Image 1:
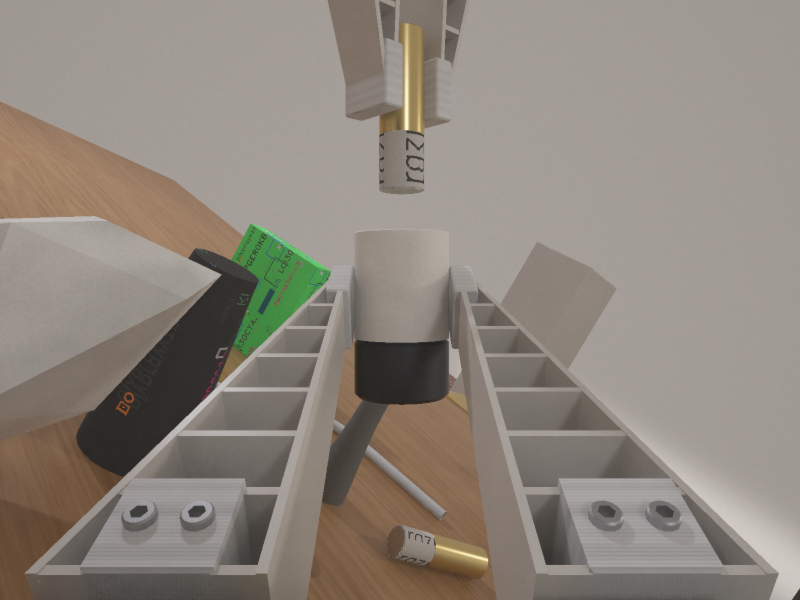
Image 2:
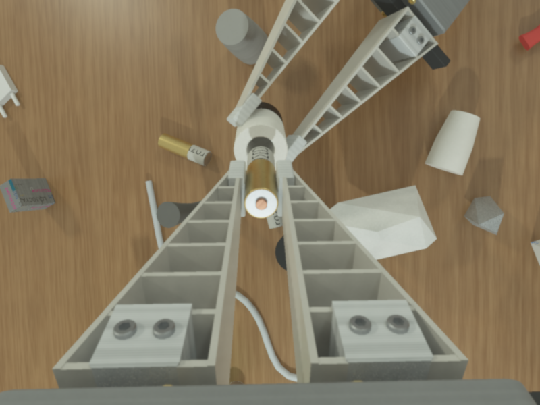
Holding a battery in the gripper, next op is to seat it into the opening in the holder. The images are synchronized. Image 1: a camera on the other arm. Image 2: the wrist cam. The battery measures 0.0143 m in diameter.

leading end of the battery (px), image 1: (401, 191)
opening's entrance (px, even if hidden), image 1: (401, 232)
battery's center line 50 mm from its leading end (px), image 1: (401, 31)
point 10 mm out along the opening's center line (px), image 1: (401, 201)
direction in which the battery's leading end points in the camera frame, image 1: [0.00, 1.00, 0.02]
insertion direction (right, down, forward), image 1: [0.00, 1.00, 0.02]
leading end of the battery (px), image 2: (260, 159)
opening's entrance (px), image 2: (260, 150)
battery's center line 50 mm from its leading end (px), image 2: (261, 203)
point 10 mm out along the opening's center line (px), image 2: (260, 156)
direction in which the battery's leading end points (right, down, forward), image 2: [-0.03, -0.46, 0.89]
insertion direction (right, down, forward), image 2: [-0.03, -0.46, 0.89]
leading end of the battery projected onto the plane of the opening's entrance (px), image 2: (260, 150)
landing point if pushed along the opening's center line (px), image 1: (401, 232)
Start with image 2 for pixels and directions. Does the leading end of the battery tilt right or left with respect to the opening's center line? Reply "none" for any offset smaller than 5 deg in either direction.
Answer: none
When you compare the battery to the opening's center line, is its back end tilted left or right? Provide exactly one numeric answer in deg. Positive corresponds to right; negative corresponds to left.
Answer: 0
